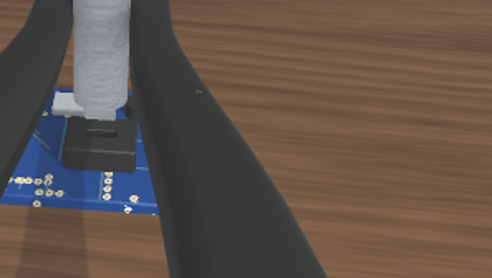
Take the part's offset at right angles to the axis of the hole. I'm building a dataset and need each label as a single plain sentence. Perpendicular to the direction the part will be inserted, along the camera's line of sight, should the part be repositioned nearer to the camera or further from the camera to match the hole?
It should be repositioned further from the camera.
